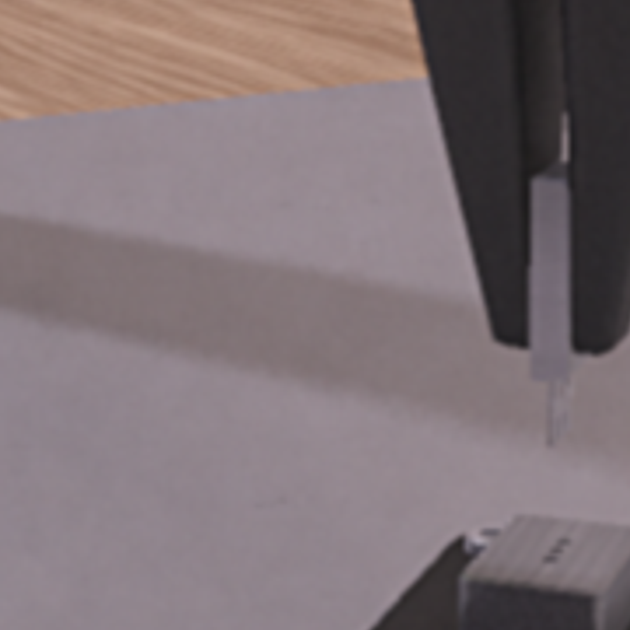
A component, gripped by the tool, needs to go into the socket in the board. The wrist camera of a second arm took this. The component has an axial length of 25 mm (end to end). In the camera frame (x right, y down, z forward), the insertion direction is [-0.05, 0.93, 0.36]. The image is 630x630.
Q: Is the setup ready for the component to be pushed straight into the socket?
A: Yes. It's lined up and straight, so slide it straight in.
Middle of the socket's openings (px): (556, 550)
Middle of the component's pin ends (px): (558, 437)
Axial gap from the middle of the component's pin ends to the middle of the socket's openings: 11.3 mm
